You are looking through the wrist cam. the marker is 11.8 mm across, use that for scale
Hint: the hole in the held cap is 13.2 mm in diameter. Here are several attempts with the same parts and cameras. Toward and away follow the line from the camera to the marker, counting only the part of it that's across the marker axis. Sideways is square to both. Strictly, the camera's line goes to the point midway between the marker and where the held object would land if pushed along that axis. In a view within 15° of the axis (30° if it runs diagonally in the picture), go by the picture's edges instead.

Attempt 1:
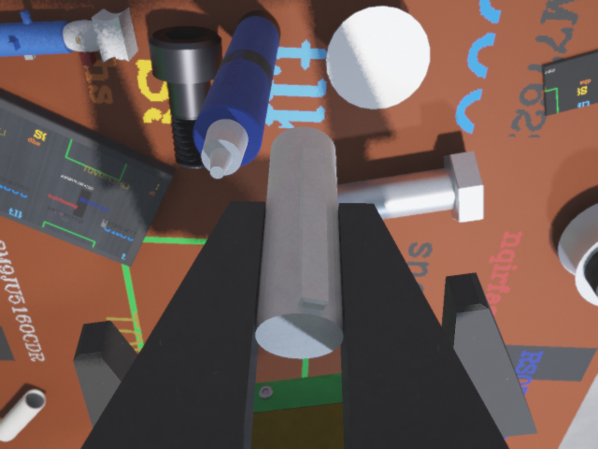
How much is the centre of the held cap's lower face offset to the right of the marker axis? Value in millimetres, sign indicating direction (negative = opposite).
19.9
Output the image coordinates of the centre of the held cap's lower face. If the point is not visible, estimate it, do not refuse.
(303,151)
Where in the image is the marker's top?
(217,172)
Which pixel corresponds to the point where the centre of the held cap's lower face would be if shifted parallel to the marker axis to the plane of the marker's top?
(303,146)
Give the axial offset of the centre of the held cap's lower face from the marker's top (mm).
2.9 mm

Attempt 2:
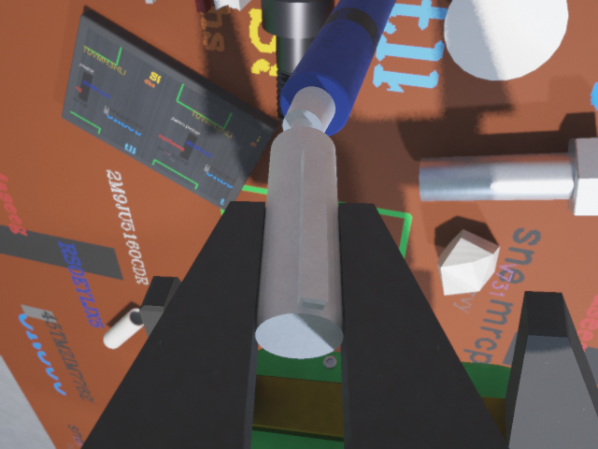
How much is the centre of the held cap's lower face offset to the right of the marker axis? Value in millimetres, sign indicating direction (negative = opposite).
2.7
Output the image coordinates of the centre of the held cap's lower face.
(303,151)
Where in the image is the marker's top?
(294,144)
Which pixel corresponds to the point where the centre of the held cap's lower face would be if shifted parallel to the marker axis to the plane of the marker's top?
(305,146)
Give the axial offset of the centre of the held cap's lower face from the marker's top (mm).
2.2 mm

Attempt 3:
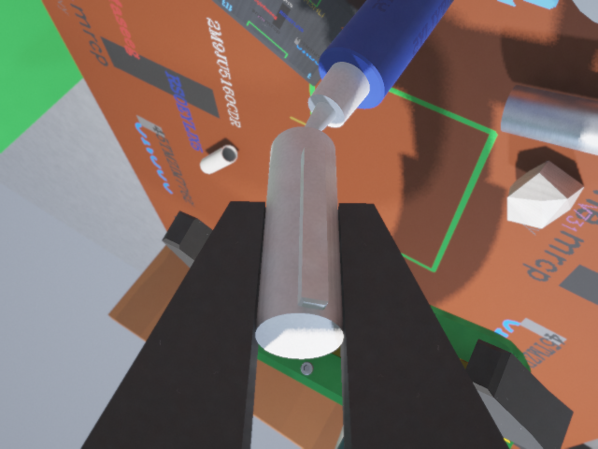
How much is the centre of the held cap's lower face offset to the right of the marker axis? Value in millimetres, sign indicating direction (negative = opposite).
1.6
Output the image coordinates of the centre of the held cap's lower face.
(303,151)
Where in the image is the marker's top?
(309,132)
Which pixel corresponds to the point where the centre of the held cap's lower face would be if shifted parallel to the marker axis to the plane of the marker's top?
(315,135)
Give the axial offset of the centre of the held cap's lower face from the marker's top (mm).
5.5 mm

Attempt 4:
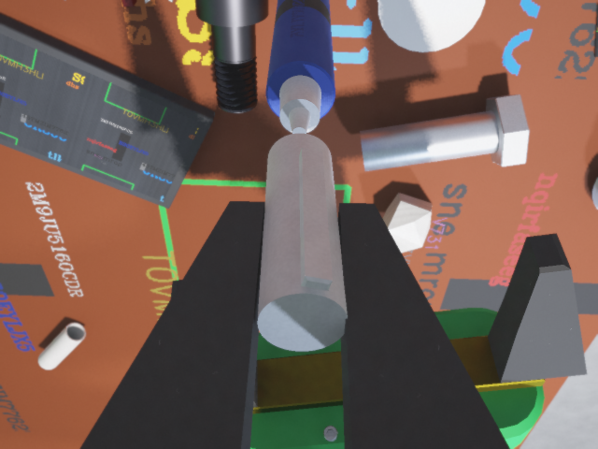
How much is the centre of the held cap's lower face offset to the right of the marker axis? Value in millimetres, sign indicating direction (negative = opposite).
0.3
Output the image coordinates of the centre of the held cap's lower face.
(299,160)
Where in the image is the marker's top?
(299,133)
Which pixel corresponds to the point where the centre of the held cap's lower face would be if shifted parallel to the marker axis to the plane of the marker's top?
(300,138)
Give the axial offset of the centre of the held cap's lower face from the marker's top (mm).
9.2 mm

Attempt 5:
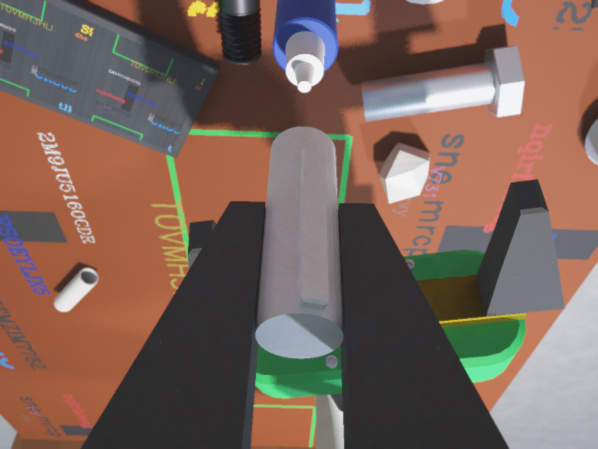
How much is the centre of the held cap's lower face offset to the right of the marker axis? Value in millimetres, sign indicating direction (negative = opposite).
0.0
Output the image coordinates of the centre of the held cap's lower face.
(303,151)
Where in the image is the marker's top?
(304,86)
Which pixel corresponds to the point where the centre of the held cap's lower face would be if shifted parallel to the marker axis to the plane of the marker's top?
(304,86)
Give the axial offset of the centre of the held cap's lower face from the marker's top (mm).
27.3 mm

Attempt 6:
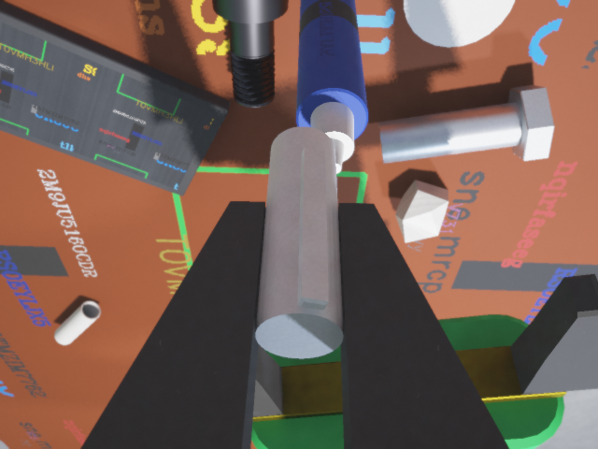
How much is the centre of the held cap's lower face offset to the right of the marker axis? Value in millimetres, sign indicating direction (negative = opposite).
-7.5
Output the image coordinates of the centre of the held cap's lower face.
(303,151)
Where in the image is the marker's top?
(334,168)
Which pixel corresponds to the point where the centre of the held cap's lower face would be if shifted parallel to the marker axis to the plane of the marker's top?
(303,151)
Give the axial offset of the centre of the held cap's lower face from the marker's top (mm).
0.2 mm

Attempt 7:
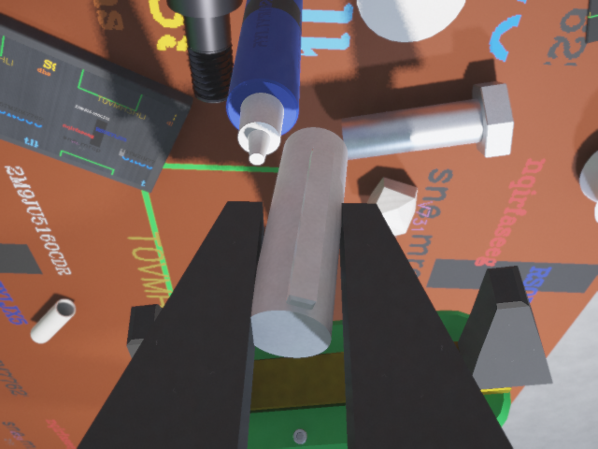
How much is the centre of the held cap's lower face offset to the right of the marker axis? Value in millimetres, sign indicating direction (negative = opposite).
14.1
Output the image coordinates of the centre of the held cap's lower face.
(315,152)
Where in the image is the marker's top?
(256,159)
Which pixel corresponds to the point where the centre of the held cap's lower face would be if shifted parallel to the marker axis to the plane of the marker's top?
(315,150)
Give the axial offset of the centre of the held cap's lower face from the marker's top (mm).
0.9 mm

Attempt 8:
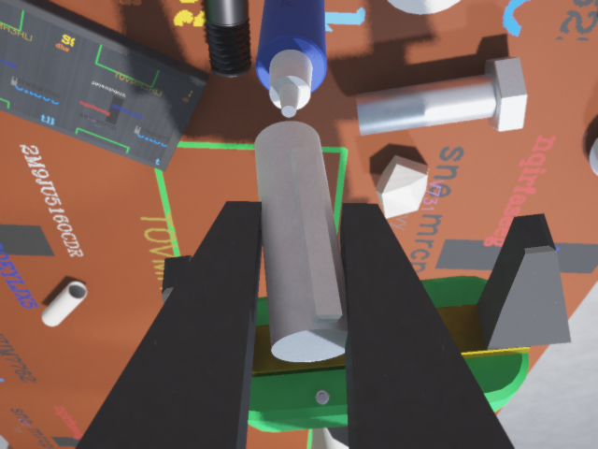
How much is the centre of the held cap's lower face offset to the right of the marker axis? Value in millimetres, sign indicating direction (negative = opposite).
0.0
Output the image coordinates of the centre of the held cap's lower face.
(287,143)
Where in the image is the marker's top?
(288,111)
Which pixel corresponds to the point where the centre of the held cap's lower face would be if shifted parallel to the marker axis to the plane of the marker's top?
(288,111)
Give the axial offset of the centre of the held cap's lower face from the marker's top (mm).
12.6 mm
